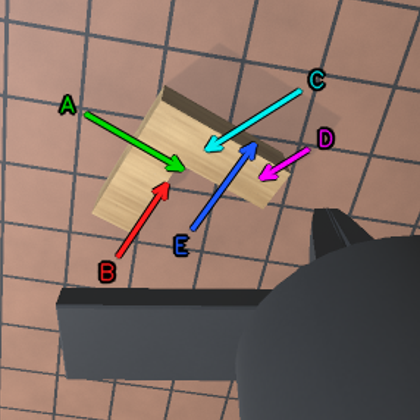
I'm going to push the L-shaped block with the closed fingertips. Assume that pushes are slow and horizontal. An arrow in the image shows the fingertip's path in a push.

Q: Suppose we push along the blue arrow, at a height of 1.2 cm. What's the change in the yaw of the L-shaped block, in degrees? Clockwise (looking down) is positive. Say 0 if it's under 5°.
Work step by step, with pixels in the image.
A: The push goes from (193, 228) to (253, 145).
In the image, it goes mostly up.
The center of mass is at (182, 159).
The push's line passes right of the center of mass.
Pushing up, right of the center of mass, turns it counterclockwise.
Answer: -30
